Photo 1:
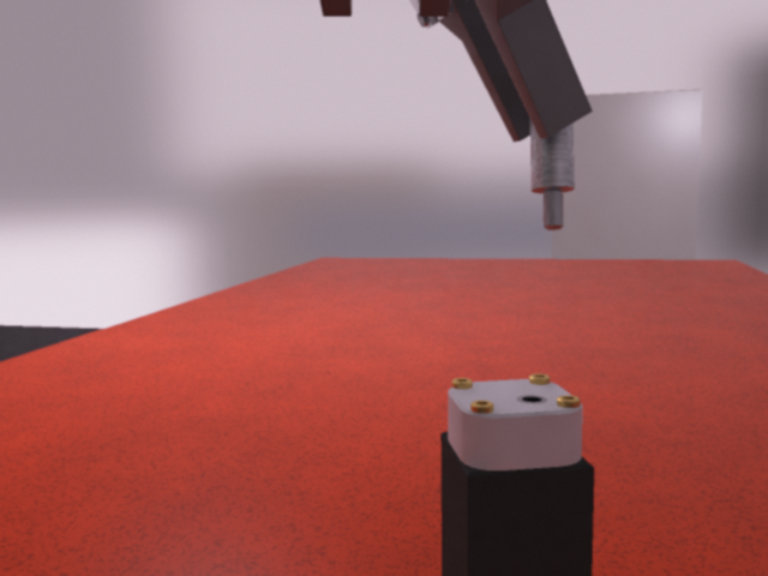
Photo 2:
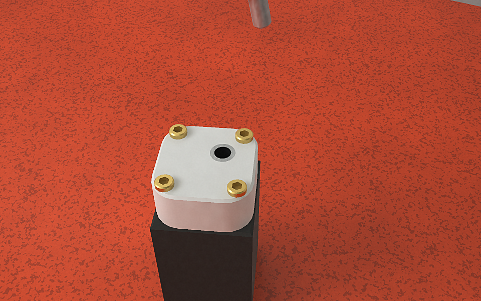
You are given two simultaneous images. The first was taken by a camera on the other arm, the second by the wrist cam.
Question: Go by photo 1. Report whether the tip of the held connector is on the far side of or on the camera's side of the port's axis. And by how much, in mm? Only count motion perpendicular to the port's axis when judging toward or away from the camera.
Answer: Camera's side, 12.1 mm
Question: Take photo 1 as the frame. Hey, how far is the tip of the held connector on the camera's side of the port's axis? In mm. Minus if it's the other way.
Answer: 12.1
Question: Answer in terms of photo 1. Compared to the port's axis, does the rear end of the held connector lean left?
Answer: Yes
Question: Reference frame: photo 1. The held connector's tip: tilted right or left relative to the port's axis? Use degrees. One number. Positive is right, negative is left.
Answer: 1.8
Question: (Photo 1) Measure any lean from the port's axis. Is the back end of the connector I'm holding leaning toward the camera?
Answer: No.
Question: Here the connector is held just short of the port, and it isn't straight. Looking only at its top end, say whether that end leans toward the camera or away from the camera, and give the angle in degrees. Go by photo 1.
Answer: Away from the camera, 11.5°
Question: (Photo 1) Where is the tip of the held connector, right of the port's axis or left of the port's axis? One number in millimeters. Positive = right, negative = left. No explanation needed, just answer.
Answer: 5.5
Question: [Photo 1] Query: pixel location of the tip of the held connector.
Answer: [553, 229]
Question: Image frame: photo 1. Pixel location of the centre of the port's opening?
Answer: [531, 399]
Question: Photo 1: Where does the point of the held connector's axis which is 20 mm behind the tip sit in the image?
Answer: [552, 157]
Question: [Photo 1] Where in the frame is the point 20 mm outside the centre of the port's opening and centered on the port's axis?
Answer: [532, 335]
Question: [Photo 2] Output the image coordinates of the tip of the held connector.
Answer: [262, 25]
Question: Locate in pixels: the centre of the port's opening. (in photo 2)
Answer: [222, 152]
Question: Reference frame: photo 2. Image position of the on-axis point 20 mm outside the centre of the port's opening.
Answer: [221, 110]
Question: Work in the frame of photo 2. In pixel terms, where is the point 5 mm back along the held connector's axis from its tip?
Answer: [259, 9]
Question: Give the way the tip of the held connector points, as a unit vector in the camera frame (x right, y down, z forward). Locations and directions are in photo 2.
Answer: [0.20, 0.74, 0.64]
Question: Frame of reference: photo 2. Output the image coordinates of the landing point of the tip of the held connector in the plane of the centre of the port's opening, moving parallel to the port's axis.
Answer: [259, 152]
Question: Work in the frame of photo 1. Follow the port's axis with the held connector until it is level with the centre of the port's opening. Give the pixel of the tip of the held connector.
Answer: [551, 412]
